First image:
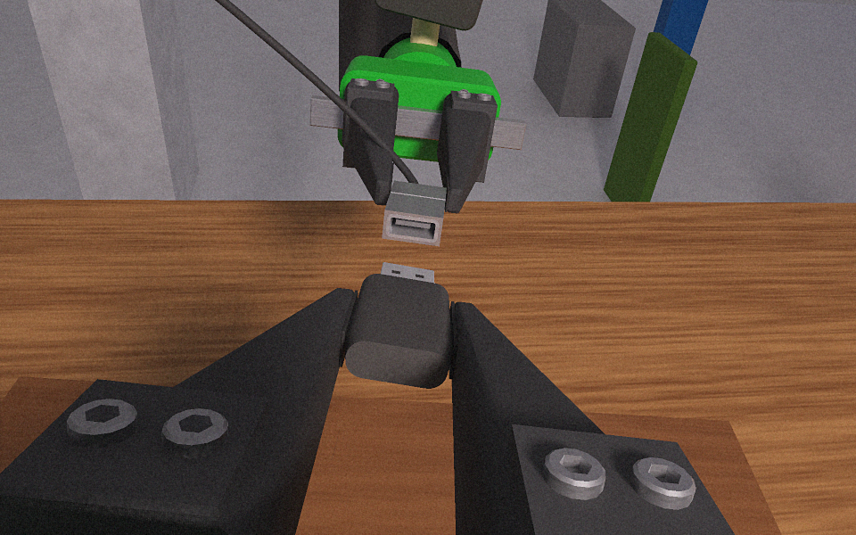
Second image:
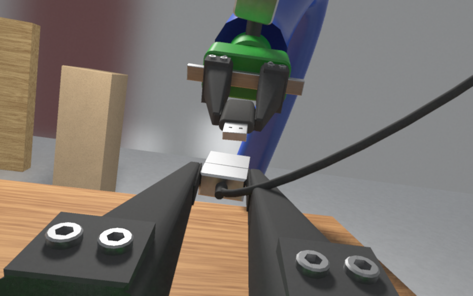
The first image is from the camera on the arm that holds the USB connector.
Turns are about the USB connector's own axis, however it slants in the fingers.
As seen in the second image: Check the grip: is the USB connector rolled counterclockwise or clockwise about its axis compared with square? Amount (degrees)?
Counterclockwise, 3°
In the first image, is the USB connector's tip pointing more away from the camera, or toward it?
Away
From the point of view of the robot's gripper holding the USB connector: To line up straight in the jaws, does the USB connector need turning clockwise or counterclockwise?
Counterclockwise
